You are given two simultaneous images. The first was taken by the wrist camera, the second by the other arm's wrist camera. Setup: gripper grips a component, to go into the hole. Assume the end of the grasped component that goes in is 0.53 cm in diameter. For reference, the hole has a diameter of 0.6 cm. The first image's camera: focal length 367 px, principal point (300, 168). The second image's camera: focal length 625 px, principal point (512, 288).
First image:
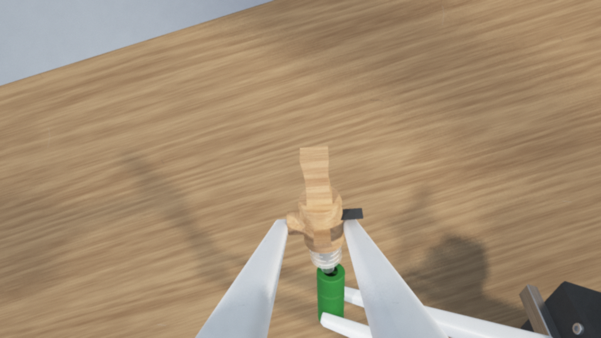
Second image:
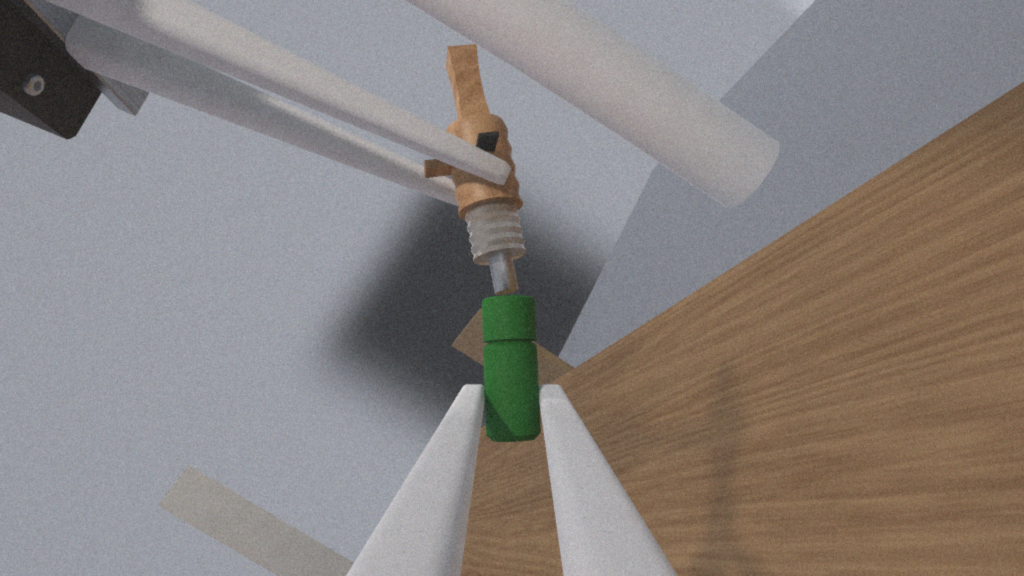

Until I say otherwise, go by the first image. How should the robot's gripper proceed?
Swing the component's back end 4 deg to the right and 8 deg further from the camera, pivoting on its tip. Shift the component 1.2 mm to the right. Then slide it straight in.
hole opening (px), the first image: (330, 271)
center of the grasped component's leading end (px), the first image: (327, 268)
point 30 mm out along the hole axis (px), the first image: (330, 212)
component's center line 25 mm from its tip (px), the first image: (322, 226)
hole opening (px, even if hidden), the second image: (508, 298)
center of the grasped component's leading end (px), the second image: (506, 291)
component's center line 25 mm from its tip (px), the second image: (486, 186)
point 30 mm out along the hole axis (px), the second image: (503, 166)
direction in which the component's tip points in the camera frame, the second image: [0.19, 0.96, -0.20]
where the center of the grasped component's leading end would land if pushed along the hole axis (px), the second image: (507, 299)
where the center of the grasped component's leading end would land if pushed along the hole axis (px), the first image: (327, 271)
